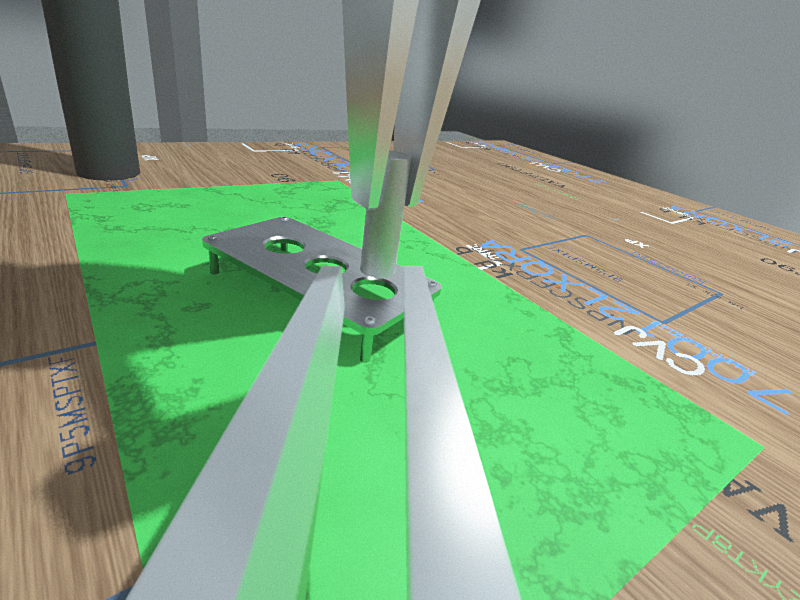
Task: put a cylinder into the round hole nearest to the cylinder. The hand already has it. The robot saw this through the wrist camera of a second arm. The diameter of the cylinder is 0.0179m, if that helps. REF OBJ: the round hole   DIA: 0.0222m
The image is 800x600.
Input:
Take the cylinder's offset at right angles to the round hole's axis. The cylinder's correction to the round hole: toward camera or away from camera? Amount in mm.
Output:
Toward camera, 4 mm.
